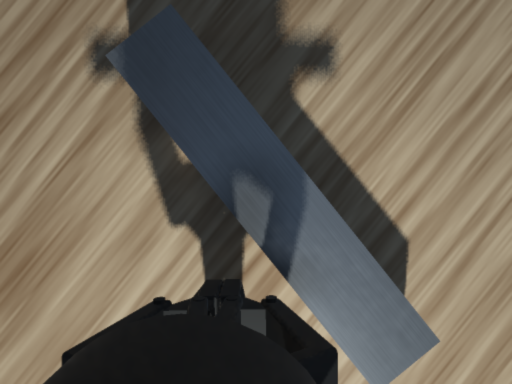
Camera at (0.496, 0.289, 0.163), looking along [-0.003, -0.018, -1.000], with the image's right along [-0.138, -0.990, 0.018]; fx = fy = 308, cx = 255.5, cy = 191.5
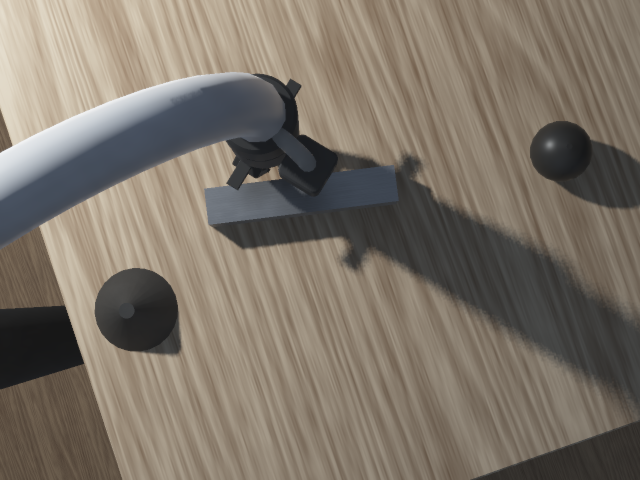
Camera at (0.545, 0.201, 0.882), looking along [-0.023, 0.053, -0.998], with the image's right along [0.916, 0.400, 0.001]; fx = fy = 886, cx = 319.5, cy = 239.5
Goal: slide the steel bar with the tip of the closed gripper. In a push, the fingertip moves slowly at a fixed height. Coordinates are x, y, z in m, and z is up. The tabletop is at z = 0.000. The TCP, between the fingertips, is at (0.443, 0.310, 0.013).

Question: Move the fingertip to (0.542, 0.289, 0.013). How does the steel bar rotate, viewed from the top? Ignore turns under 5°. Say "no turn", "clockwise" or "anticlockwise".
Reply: clockwise

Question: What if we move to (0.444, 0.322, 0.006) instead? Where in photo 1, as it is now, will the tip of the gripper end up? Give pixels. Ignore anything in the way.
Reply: (200, 303)
